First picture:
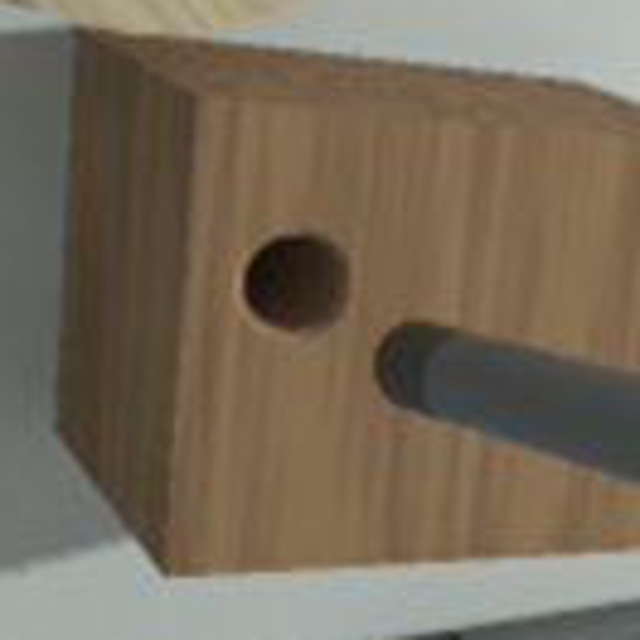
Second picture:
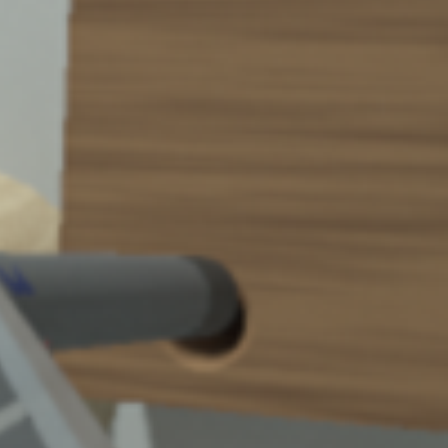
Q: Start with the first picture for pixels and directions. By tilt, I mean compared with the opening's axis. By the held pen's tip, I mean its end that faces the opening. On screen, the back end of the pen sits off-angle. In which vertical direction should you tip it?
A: Down
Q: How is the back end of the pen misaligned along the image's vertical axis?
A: Tilted up
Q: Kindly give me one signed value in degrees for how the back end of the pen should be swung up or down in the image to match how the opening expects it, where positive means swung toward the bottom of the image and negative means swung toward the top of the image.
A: +7.5°
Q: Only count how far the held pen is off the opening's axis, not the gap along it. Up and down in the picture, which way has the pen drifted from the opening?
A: Down
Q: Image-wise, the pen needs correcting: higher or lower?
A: Higher
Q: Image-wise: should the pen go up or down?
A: Up
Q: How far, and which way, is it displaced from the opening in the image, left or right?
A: 4.8 mm right
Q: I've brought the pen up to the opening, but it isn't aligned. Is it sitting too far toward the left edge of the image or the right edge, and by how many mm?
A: The right edge, 4.8 mm
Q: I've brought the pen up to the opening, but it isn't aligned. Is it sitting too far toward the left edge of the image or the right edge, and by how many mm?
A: The right edge, 4.8 mm
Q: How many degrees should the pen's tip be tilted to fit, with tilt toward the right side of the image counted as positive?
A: 6.1°
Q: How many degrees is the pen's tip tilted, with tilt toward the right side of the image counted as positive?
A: -6.1°
